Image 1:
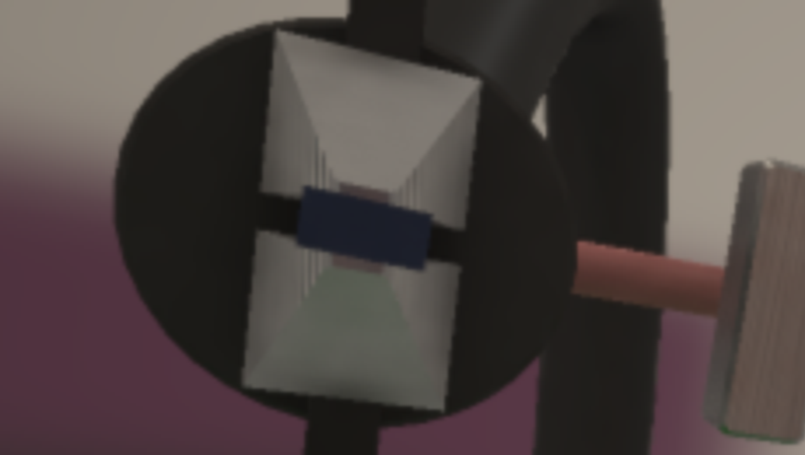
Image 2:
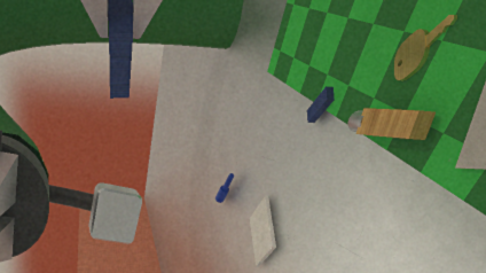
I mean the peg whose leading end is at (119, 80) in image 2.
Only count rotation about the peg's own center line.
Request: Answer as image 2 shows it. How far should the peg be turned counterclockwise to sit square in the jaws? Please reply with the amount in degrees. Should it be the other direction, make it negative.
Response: -2

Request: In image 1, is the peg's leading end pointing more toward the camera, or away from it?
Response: Toward

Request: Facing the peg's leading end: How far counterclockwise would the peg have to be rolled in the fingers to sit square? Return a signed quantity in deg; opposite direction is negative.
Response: 2
